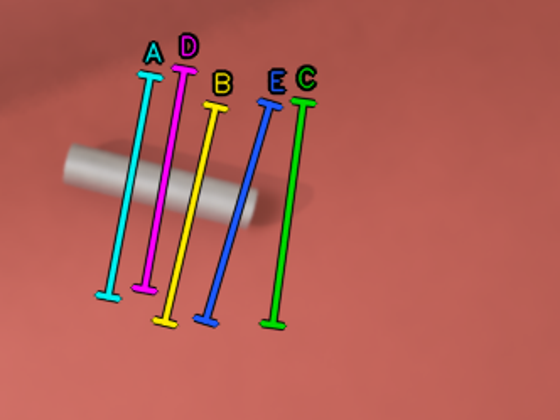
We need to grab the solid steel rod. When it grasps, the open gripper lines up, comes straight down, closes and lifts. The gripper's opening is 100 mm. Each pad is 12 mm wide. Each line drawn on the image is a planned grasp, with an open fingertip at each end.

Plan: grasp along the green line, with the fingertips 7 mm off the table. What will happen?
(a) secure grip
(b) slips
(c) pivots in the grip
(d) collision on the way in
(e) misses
e
